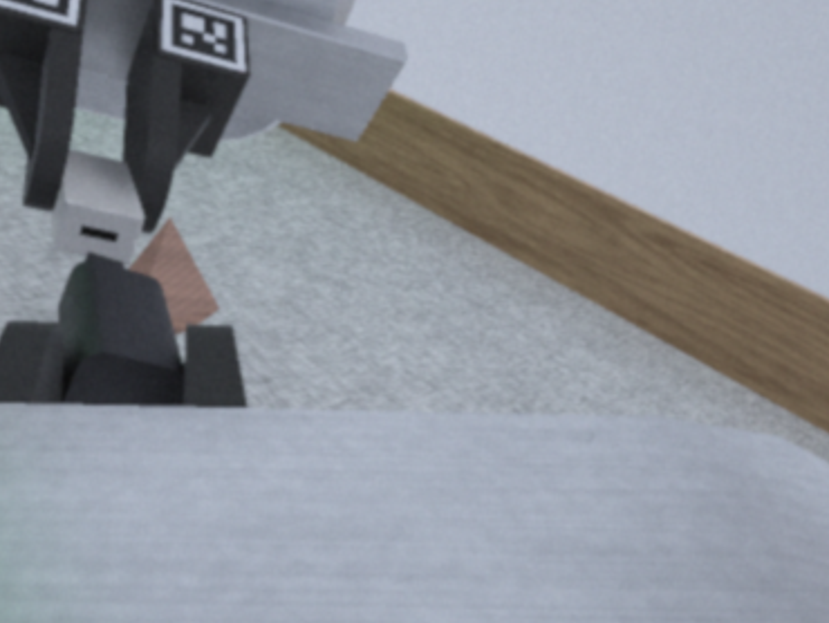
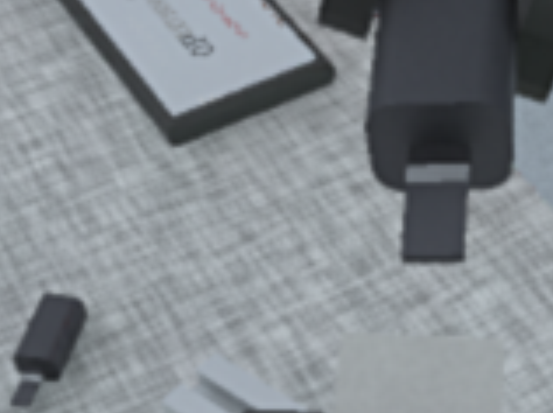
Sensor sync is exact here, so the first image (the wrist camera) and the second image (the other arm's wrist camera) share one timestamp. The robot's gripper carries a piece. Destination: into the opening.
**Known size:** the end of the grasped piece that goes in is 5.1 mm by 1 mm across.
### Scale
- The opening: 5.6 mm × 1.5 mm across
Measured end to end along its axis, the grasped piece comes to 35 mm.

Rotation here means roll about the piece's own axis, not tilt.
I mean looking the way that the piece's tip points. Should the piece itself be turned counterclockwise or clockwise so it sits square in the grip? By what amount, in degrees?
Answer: Counterclockwise, 20 degrees
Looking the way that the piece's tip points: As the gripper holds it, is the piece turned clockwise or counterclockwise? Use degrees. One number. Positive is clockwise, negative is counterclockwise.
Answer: 20
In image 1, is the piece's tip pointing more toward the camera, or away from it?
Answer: Away
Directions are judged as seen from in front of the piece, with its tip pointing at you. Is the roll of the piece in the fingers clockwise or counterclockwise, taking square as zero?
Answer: Counterclockwise
